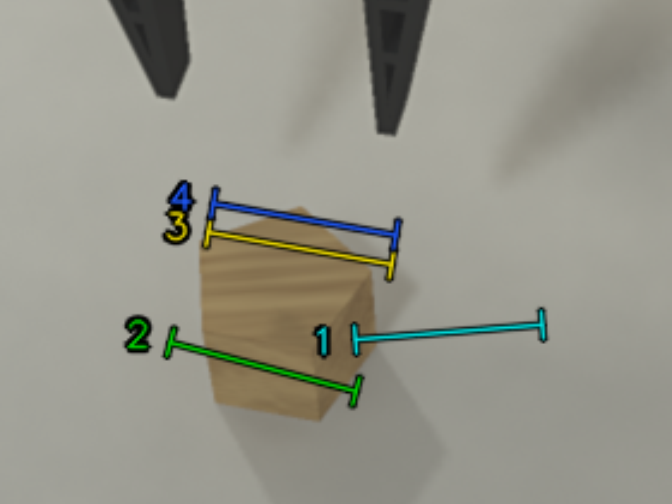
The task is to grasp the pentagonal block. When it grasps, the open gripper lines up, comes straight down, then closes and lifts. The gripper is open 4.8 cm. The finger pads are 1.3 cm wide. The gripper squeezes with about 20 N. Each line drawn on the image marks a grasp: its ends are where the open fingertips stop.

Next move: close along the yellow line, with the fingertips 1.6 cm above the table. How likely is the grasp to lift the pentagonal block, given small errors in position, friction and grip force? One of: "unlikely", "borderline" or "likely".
unlikely
